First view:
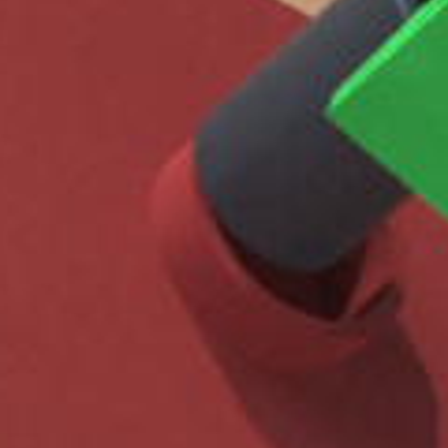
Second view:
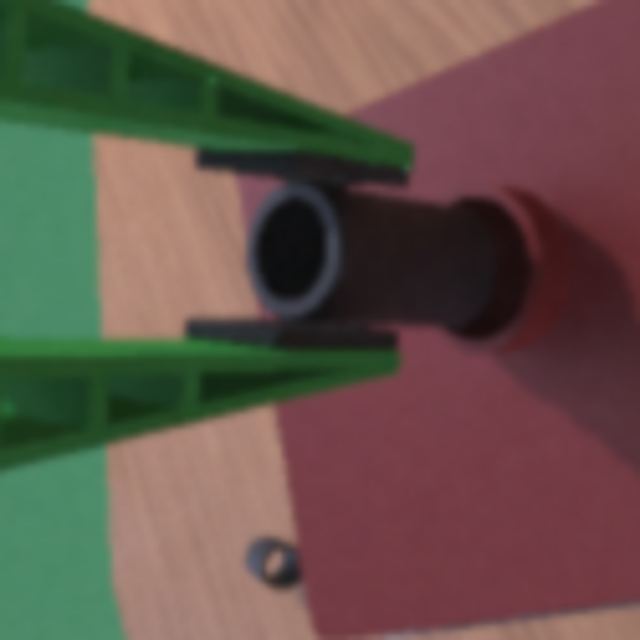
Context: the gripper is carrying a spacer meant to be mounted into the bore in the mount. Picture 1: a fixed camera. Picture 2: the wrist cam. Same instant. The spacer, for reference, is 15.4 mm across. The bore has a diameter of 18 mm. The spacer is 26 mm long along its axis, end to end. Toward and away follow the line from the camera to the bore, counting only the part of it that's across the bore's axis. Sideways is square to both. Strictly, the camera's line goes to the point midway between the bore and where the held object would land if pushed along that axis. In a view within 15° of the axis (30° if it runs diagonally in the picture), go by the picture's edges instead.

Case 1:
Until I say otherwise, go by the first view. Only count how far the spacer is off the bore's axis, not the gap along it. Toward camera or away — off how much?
0.9 mm toward the camera.
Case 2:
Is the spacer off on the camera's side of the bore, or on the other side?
the camera's side
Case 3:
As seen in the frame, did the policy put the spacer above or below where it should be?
Above
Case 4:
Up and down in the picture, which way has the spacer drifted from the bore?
Up
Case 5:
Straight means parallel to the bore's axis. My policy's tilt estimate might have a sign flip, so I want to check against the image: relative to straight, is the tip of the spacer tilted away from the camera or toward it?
The tip is tilted toward the camera.
